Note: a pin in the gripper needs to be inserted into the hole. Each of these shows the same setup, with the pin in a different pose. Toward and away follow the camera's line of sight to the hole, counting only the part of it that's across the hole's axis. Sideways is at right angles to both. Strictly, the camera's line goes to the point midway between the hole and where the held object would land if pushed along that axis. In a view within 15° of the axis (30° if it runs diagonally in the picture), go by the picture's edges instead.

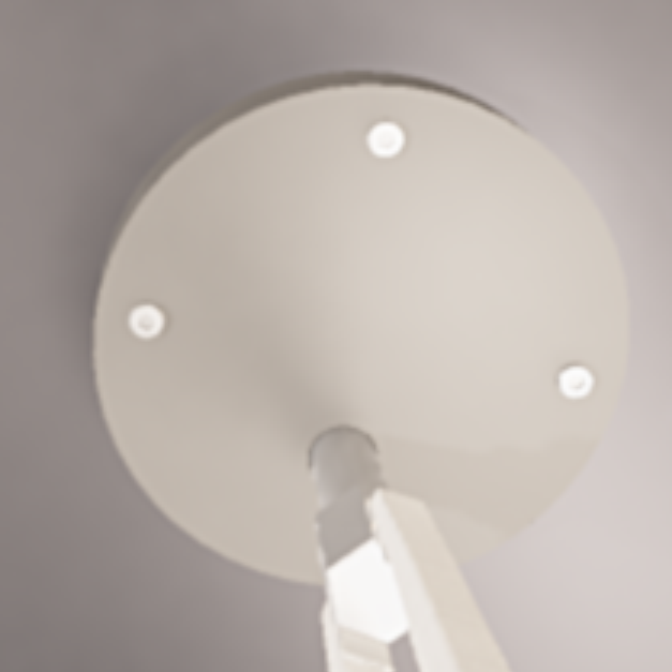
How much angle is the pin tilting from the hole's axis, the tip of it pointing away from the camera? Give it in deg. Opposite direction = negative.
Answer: 0

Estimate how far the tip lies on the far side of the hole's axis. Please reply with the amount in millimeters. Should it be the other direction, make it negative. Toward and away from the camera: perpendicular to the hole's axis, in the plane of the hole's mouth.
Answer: 0.0

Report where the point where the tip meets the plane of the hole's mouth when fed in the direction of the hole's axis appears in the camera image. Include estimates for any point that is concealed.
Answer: [343, 457]

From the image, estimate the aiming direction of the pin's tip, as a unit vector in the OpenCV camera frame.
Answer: [0.00, -0.25, 0.97]

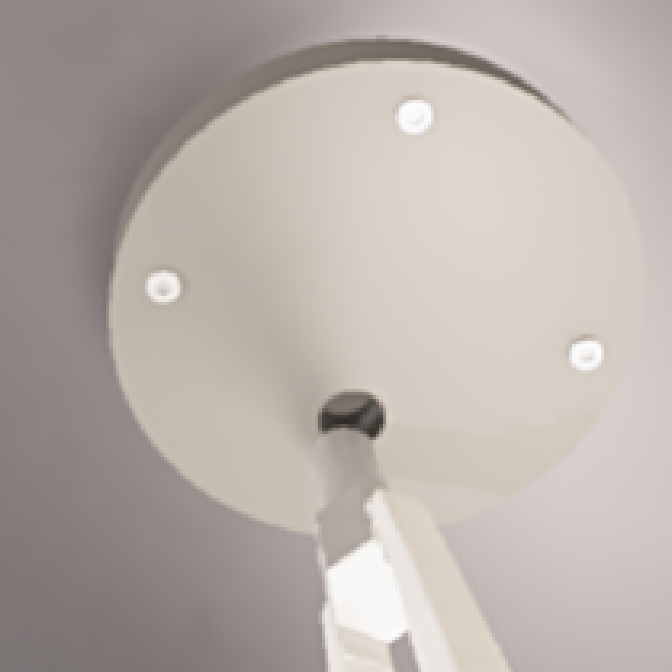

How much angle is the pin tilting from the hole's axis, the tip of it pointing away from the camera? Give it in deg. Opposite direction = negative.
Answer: +7

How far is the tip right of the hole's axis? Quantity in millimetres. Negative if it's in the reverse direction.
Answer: -2.9

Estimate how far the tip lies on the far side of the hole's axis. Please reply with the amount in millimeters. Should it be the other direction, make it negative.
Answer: +3.6

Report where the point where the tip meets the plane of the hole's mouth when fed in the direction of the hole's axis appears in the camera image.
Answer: [339, 442]

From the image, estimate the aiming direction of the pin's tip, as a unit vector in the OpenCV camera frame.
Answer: [0.00, -0.25, 0.97]

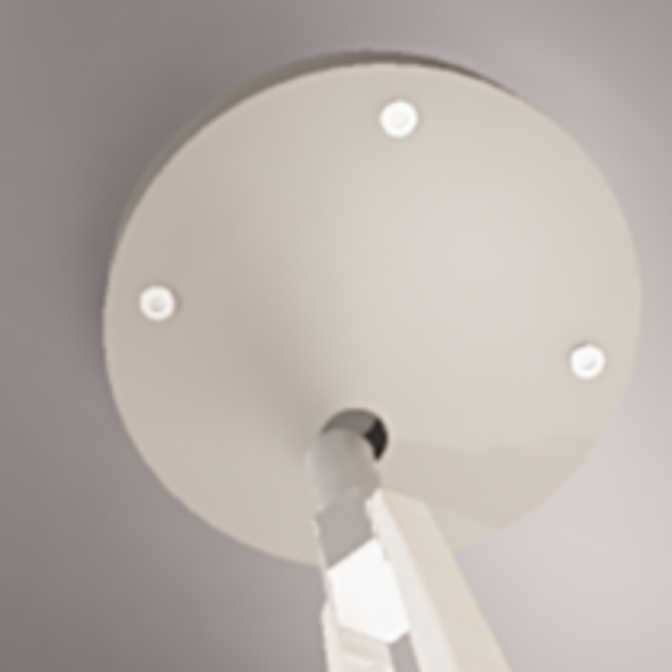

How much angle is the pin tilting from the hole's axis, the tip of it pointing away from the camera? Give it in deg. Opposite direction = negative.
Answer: +1

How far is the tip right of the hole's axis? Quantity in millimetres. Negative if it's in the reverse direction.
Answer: -3.2

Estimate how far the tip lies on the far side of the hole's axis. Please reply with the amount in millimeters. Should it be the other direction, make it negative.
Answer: +2.4

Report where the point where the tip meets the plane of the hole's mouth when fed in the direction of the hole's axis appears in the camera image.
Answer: [339, 458]

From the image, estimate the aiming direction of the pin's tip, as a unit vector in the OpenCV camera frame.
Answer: [-0.02, -0.25, 0.97]

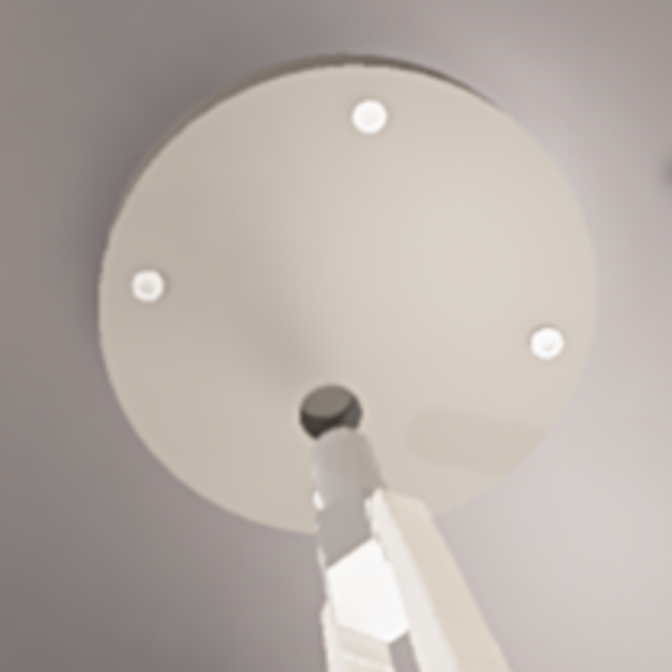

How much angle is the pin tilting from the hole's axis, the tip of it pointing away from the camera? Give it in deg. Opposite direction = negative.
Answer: 0

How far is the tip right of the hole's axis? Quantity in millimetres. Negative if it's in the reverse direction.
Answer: 0.0

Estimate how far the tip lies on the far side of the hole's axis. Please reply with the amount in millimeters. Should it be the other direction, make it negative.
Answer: 0.0

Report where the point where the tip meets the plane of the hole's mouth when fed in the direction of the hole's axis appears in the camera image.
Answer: [330, 414]

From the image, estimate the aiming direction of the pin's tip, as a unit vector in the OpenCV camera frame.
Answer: [0.00, -0.25, 0.97]

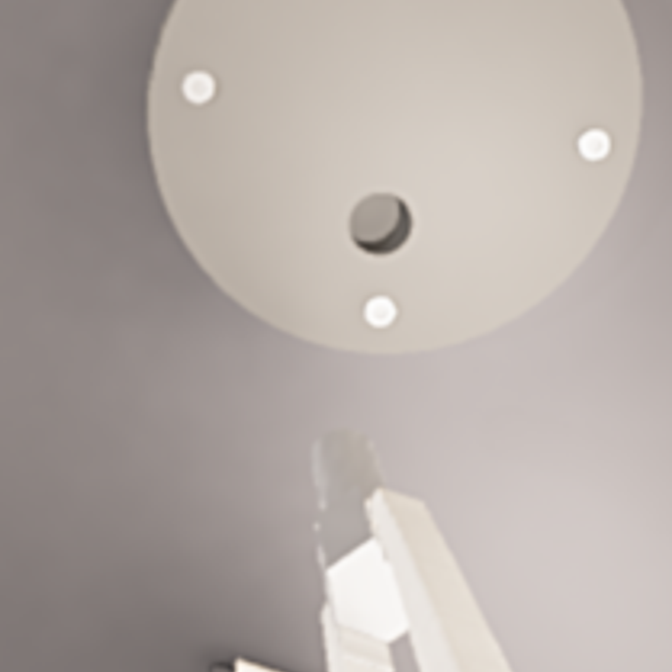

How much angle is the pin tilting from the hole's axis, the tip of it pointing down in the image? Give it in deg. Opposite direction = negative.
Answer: -5

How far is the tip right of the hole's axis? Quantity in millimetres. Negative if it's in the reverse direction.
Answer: -9.1

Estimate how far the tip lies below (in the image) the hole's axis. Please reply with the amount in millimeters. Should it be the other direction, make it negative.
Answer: +33.1

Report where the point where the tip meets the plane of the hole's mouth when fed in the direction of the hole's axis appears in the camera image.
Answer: [322, 412]

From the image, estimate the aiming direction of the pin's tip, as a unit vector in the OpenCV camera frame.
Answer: [0.00, -0.25, 0.97]

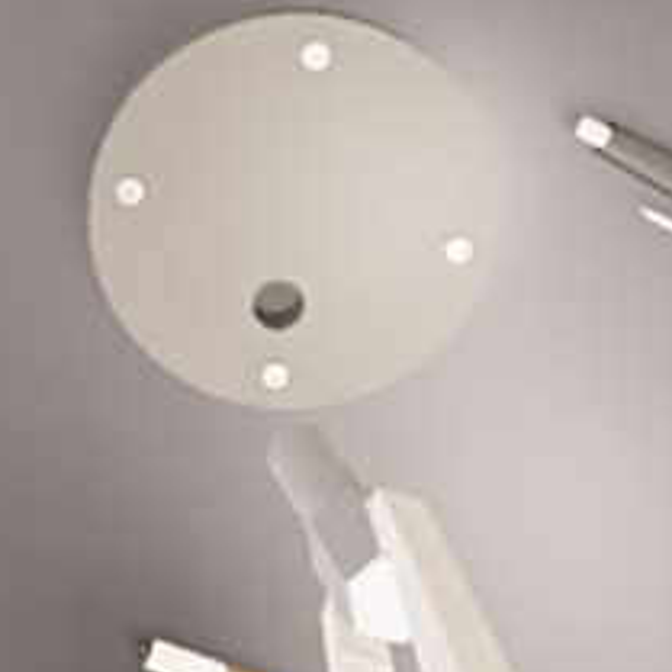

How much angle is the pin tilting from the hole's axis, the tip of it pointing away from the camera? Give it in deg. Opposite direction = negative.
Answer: -7

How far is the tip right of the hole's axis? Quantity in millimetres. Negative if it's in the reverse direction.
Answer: -2.1

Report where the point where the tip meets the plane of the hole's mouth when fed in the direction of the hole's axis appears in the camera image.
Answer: [268, 307]

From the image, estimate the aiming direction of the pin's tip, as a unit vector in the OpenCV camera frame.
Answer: [-0.25, -0.30, 0.92]

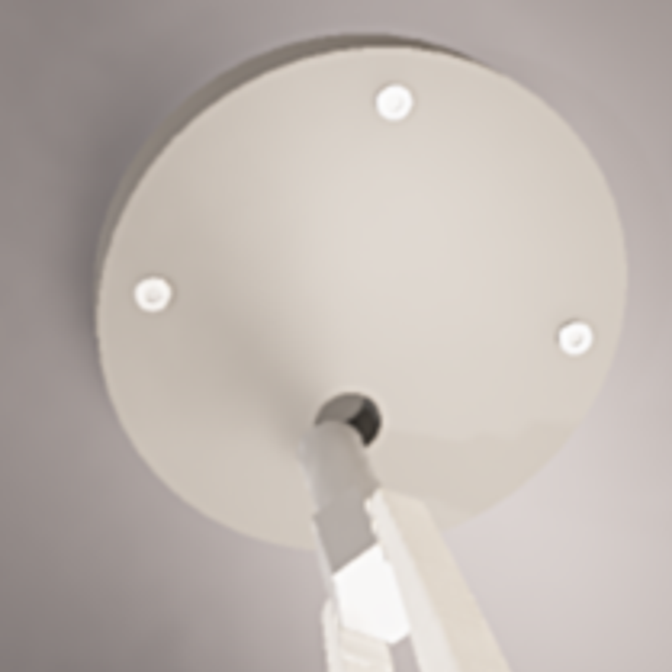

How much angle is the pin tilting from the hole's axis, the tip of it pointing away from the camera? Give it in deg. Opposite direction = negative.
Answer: 0

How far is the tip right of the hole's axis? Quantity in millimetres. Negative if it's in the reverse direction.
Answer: -4.5

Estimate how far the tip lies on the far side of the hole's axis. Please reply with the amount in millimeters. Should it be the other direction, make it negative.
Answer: +2.6

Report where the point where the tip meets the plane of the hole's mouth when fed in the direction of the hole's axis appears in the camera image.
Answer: [329, 449]

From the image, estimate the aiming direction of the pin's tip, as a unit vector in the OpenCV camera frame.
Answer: [-0.08, -0.30, 0.95]

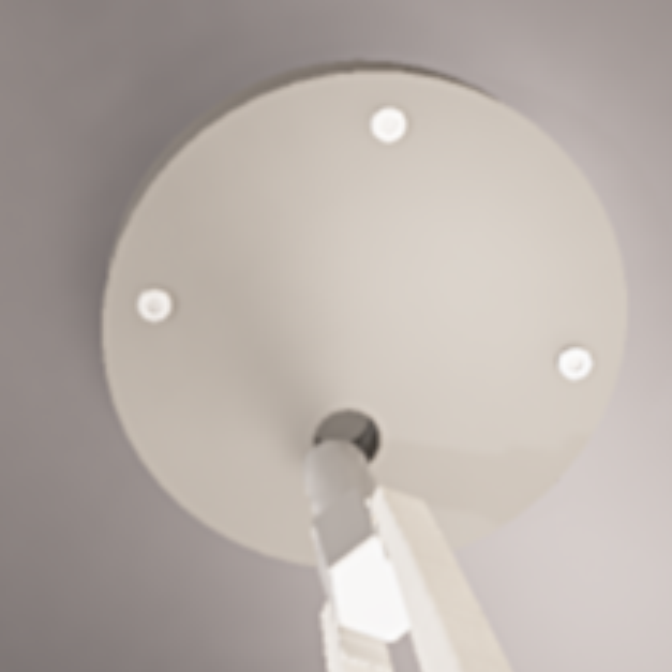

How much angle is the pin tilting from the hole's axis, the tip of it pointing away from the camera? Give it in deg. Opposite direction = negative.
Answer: +2

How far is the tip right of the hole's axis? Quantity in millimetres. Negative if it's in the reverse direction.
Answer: -3.4

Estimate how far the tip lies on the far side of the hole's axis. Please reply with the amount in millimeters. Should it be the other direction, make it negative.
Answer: +2.2

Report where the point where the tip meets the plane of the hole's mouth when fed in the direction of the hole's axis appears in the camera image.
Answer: [331, 459]

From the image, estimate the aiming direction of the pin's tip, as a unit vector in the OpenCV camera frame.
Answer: [-0.04, -0.19, 0.98]
